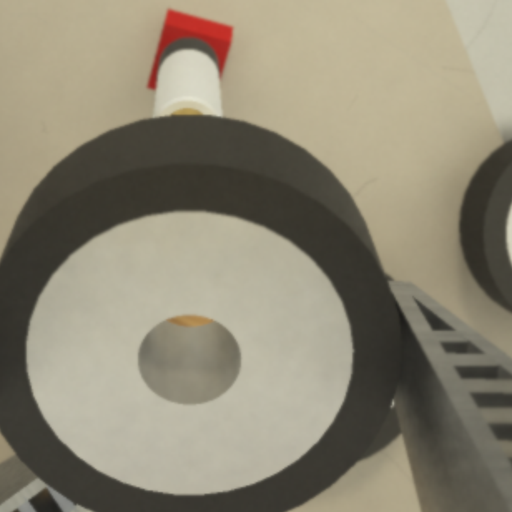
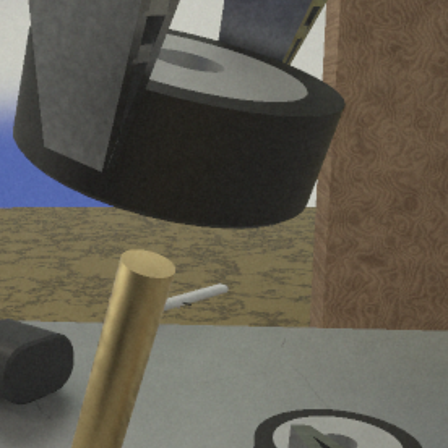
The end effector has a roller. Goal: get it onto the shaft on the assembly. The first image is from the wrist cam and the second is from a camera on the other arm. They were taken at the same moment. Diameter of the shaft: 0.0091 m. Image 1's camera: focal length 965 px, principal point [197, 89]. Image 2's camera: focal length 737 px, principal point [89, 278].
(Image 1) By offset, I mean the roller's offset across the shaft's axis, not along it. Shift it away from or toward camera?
Away

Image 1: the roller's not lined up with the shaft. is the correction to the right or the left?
to the left
